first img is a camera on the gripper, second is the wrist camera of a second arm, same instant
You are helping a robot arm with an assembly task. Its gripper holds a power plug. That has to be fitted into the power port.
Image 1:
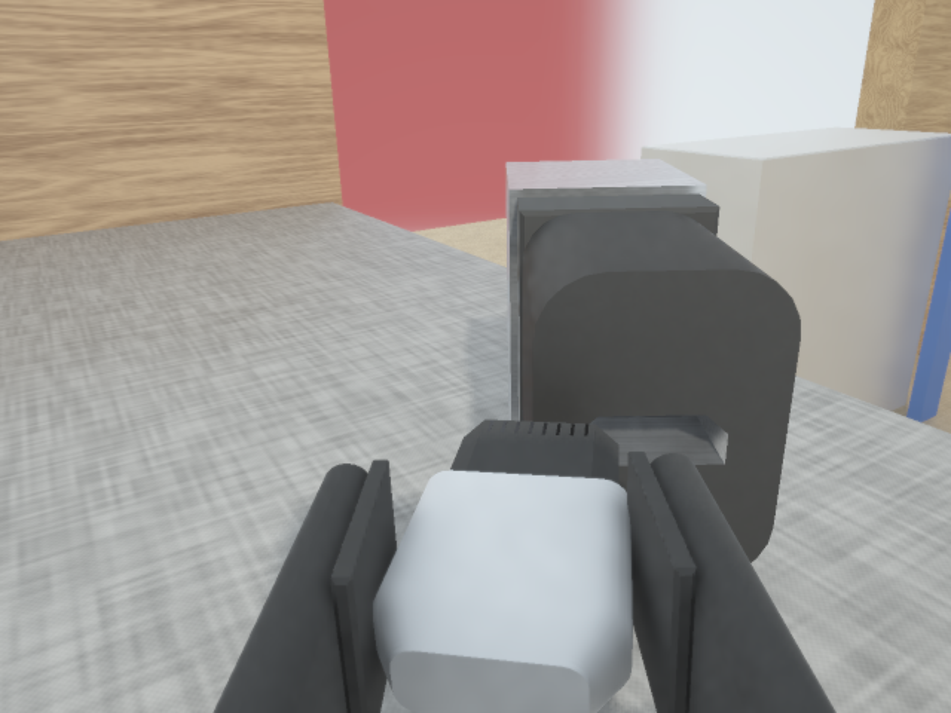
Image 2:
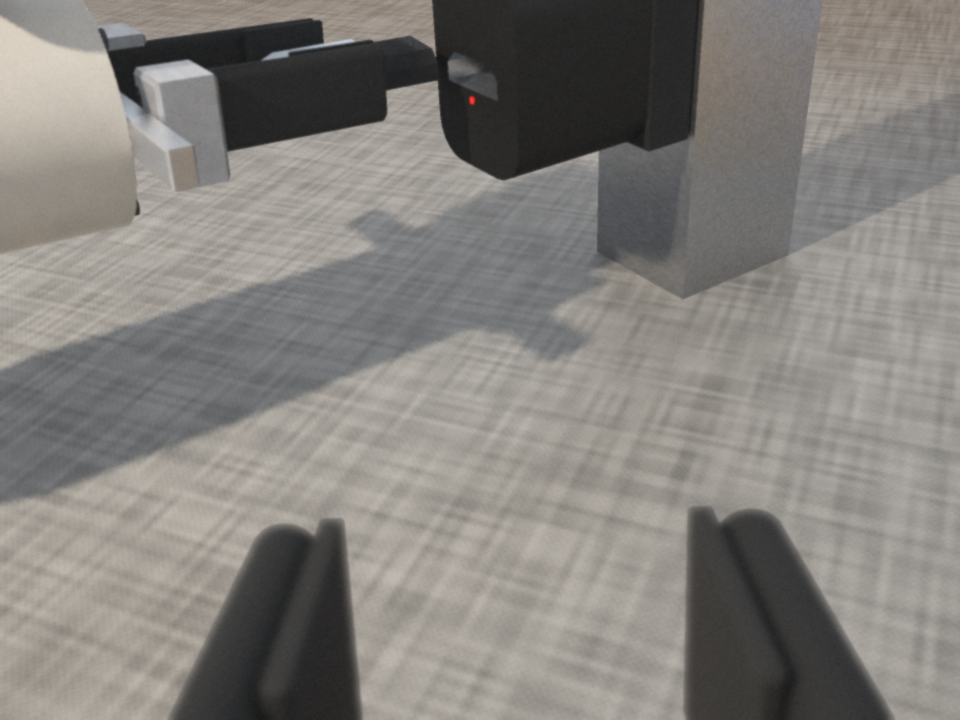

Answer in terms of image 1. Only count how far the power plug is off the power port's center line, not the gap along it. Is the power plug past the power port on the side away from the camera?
No
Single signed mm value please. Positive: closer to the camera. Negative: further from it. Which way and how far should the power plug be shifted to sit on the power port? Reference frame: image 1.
-6.7
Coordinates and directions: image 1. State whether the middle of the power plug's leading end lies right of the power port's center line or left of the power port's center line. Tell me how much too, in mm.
left, 16.3 mm
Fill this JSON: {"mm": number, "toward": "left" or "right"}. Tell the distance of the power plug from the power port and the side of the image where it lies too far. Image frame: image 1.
{"mm": 16.3, "toward": "left"}
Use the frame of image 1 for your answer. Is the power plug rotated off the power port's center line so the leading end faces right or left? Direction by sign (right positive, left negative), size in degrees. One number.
9
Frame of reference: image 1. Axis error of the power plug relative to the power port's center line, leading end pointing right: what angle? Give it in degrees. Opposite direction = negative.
9
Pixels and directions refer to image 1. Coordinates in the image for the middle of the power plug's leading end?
[540, 444]
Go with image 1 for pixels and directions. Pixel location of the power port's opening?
[650, 440]
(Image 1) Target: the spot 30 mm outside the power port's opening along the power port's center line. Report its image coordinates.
[702, 565]
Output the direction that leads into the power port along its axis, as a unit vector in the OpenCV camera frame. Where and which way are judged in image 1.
[0.02, -0.36, 0.93]
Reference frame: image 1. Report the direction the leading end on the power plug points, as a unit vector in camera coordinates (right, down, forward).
[0.18, -0.37, 0.91]
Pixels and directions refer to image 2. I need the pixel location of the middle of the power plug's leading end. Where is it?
[422, 55]
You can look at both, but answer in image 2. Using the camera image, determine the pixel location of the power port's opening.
[471, 74]
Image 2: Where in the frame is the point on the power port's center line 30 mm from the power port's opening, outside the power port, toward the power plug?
[374, 98]
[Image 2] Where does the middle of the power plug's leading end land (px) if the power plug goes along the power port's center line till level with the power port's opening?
[437, 52]
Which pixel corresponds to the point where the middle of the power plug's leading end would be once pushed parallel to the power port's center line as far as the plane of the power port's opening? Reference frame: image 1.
[538, 429]
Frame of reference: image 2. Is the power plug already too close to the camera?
No
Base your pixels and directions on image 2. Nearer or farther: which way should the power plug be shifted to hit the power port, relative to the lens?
Nearer
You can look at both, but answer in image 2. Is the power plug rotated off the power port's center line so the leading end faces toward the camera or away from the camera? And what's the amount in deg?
toward, 9°
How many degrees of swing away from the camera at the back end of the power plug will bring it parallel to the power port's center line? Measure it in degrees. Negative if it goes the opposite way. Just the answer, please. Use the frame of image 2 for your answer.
-9
